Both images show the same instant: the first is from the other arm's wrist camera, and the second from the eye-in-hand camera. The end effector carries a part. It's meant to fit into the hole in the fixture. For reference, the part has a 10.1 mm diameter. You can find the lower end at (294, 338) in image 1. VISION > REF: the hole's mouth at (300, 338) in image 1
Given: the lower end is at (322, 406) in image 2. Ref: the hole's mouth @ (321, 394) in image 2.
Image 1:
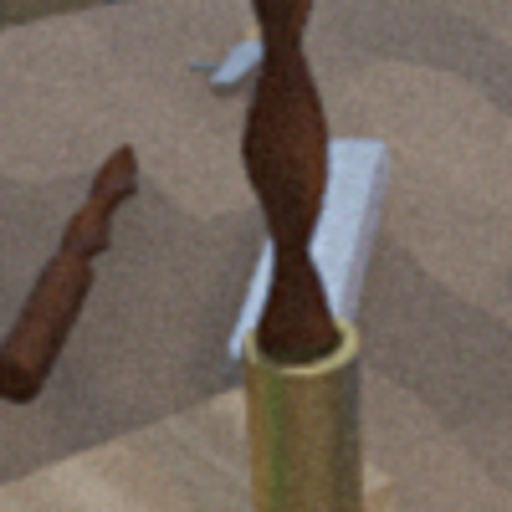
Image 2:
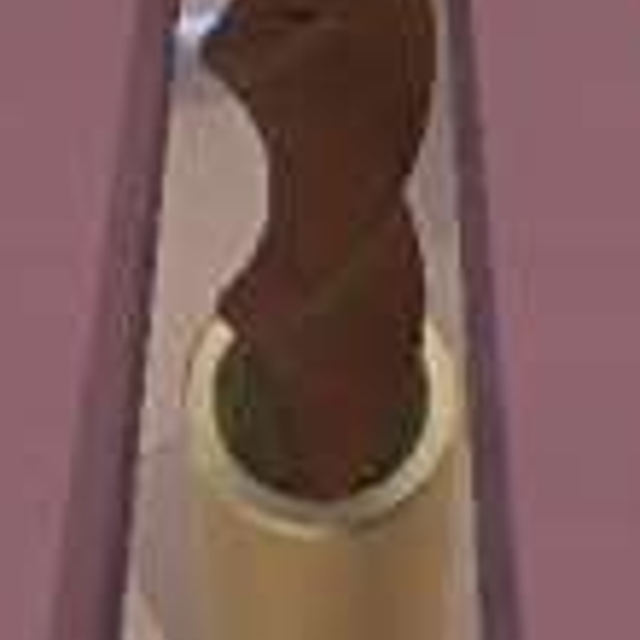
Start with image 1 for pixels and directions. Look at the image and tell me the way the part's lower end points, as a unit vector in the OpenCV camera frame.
[0.03, 0.88, 0.47]

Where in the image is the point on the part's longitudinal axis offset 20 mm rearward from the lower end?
(287, 185)

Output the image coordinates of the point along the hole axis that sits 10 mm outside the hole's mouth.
(296, 264)

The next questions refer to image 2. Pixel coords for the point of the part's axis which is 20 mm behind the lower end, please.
(319, 230)

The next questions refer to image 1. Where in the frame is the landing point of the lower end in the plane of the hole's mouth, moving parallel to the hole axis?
(294, 339)

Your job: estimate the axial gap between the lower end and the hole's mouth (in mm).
0

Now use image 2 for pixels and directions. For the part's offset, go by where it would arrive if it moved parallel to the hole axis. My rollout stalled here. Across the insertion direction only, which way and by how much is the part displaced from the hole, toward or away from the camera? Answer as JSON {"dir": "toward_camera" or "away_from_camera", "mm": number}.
{"dir": "toward_camera", "mm": 1}

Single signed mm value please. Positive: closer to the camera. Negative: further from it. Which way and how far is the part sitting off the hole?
1

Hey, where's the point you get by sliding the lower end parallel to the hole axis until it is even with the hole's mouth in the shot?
(322, 407)

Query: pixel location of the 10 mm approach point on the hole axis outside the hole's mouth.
(320, 310)

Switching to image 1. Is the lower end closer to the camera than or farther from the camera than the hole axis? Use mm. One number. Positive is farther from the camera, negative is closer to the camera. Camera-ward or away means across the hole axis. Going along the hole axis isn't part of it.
0
